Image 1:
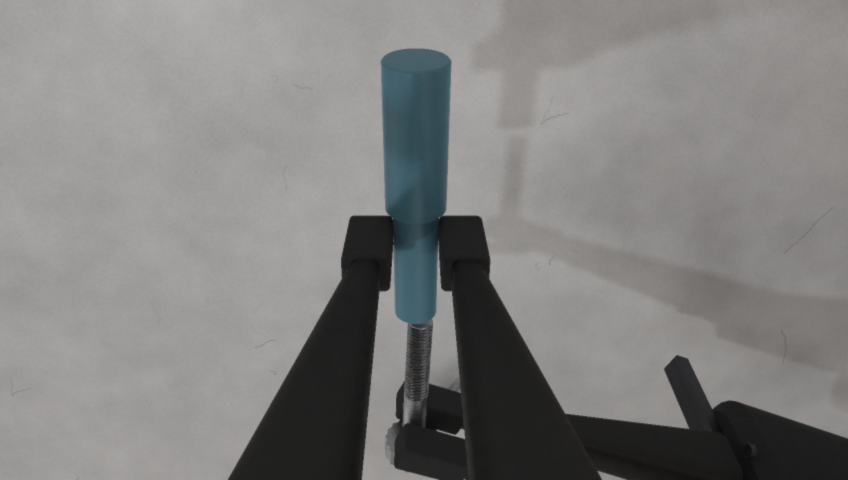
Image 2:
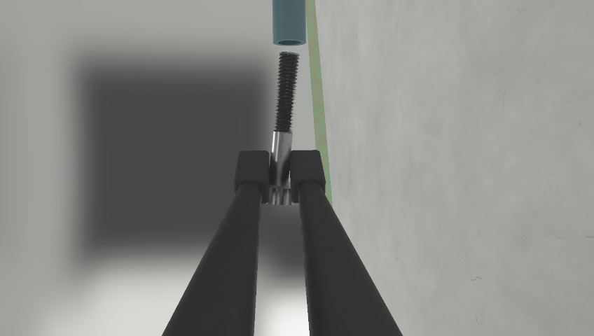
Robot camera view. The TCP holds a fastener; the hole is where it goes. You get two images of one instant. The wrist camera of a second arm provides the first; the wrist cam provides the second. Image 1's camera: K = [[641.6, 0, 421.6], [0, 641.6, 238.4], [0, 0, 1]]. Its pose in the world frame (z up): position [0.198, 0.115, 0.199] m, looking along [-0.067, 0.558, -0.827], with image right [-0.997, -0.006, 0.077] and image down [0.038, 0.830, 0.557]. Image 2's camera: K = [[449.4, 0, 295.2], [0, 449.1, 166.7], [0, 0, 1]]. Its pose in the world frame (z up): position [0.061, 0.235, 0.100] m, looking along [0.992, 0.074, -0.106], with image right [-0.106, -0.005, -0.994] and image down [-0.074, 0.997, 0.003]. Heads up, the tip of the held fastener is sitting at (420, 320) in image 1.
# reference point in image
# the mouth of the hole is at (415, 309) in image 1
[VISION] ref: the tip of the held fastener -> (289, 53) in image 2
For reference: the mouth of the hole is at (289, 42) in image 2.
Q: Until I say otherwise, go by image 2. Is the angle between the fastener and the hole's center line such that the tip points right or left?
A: right
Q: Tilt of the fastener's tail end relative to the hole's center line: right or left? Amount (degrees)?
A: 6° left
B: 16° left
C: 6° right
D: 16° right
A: A
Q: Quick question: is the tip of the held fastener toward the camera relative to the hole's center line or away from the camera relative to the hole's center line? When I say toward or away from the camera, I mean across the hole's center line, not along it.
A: toward
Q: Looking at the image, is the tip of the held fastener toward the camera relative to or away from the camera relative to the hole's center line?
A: toward
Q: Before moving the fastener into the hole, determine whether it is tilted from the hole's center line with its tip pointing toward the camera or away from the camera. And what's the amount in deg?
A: toward, 3°
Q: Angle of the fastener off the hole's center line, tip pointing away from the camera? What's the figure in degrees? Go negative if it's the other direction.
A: -3
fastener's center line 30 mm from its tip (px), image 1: (414, 417)
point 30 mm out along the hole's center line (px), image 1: (415, 399)
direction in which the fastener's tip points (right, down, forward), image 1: [0.05, -0.87, -0.49]
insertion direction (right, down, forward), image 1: [0.01, -0.82, -0.57]
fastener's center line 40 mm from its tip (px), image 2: (277, 193)
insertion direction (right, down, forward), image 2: [-0.01, -1.00, -0.08]
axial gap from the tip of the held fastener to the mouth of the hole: 3.2 mm
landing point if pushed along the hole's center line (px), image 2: (289, 41)
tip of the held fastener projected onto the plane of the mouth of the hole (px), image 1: (420, 310)
